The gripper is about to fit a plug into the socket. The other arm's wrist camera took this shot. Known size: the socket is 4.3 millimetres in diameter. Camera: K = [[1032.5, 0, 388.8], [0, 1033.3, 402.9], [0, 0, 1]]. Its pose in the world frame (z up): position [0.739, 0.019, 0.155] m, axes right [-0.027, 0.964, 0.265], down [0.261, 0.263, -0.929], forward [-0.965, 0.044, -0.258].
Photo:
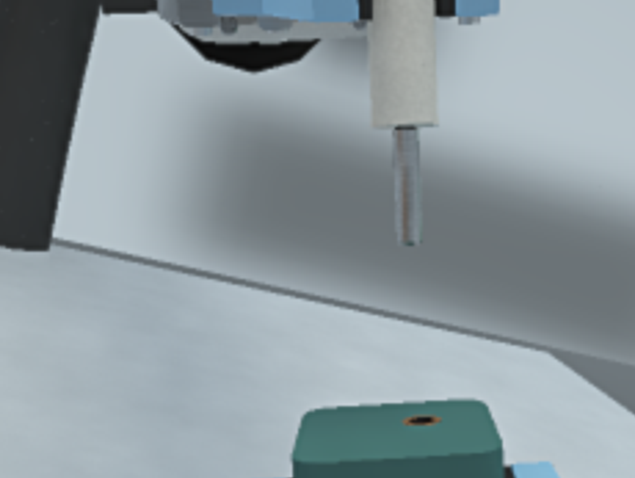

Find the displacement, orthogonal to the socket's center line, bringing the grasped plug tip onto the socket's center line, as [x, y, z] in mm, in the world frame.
[-1.7, 0.2, 0.1]
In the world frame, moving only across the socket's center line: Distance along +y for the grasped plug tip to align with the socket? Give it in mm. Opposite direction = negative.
0
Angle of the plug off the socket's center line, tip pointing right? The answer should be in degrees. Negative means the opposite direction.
-1
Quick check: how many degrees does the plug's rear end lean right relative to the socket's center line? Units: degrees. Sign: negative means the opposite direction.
1
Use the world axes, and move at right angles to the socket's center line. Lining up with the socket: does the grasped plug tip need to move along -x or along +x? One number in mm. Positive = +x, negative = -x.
-2
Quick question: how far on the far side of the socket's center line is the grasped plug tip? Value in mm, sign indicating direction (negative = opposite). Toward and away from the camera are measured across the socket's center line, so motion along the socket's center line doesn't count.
-2
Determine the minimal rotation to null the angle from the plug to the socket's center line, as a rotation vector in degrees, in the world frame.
[1, 4, 1]
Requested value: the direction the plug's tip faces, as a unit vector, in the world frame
[0.08, 0.31, -0.95]
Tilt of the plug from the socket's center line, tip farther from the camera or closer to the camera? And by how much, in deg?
4° closer
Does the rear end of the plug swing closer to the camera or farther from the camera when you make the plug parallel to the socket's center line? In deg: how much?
4° closer
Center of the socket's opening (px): [421, 420]
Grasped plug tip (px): [410, 245]
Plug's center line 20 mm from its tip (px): [404, 112]
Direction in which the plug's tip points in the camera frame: [0.05, 0.98, 0.18]
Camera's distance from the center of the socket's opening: 17.0 cm
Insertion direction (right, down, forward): [0.06, 0.97, 0.25]
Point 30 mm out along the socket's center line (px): [411, 237]
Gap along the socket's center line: 29 mm
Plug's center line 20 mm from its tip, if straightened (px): [402, 112]
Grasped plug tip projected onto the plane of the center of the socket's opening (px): [420, 423]
